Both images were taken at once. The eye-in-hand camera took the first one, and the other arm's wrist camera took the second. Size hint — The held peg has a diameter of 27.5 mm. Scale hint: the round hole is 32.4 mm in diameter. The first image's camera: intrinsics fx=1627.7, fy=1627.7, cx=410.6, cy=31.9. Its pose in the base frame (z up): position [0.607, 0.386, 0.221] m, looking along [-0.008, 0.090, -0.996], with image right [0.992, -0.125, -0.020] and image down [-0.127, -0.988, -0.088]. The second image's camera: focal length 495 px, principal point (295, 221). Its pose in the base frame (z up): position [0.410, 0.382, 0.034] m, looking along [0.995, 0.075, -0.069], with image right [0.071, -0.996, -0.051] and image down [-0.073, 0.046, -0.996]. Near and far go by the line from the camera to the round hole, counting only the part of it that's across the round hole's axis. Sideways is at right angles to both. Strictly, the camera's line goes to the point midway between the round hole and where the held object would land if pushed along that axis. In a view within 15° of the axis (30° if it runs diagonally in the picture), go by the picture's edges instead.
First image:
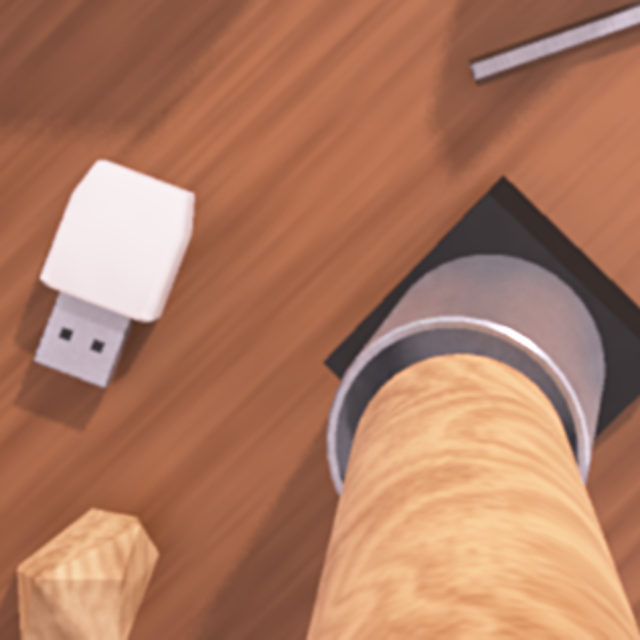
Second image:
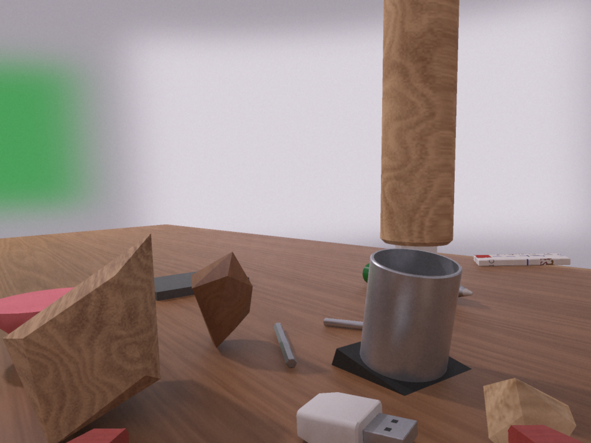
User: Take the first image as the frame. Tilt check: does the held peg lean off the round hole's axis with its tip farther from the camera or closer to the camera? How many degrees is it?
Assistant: Farther, 9 deg
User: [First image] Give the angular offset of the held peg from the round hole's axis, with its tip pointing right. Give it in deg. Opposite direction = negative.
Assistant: -6
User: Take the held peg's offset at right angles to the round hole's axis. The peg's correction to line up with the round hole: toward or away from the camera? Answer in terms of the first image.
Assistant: Away
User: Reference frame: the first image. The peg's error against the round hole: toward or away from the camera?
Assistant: Toward
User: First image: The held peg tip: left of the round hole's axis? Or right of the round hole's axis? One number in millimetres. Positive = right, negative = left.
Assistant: 1.2
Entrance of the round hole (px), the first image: (455, 448)
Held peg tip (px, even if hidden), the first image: (460, 461)
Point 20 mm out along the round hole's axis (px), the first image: (432, 501)
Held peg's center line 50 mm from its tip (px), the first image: (467, 579)
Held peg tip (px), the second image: (415, 242)
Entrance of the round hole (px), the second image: (415, 261)
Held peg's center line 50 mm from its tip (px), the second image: (418, 112)
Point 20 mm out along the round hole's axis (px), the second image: (422, 211)
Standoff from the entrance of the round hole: 7.1 mm
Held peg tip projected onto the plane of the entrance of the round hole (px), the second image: (413, 259)
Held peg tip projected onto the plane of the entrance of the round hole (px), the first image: (467, 443)
